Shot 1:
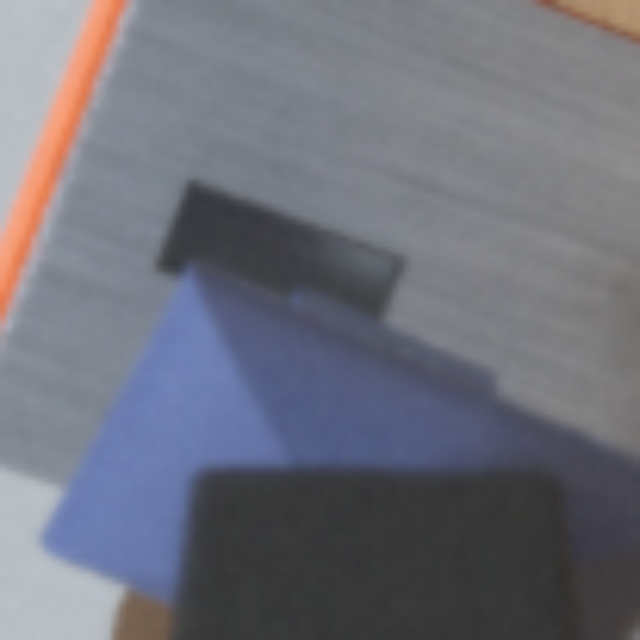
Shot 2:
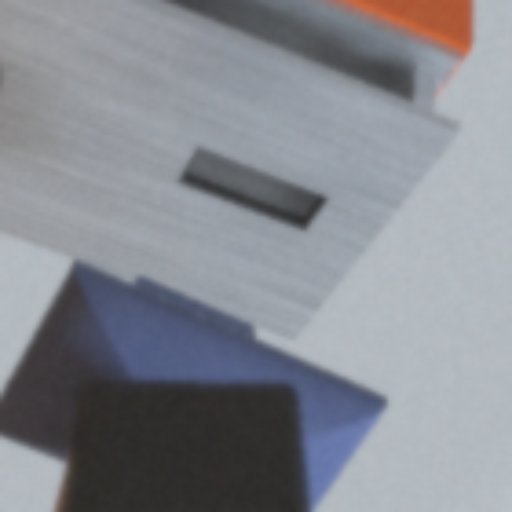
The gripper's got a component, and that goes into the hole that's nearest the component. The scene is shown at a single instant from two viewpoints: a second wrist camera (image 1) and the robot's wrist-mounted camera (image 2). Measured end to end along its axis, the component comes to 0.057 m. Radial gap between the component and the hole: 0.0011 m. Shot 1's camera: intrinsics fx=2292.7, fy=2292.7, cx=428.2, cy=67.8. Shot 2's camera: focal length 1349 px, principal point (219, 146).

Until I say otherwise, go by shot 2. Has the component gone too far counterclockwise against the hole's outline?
No
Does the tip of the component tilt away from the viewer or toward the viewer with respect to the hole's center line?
away
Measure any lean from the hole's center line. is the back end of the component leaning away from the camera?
no
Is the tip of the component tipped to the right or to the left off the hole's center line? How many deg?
5.9 degrees left
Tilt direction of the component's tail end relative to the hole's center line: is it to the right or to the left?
right
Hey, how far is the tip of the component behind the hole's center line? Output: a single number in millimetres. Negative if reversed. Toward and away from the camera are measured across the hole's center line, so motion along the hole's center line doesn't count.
-1.9
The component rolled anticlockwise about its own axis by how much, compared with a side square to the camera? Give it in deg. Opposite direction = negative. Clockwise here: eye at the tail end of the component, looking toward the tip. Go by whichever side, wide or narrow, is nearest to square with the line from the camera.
-26.3
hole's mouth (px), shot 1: (281, 264)
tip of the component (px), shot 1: (383, 352)
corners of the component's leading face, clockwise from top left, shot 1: (303, 286), (491, 371), (462, 416), (275, 334)
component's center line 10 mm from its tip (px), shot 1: (382, 430)
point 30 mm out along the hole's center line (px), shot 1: (324, 337)
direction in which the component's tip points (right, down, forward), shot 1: [-0.01, -0.42, 0.91]
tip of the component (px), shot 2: (188, 313)
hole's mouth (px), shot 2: (252, 189)
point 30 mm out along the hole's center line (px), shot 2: (221, 368)
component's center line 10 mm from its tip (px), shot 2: (187, 359)
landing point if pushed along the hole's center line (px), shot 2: (216, 173)
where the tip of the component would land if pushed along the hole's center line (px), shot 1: (341, 292)
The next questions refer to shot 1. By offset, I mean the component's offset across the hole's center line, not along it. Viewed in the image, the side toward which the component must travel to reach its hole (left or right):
Left
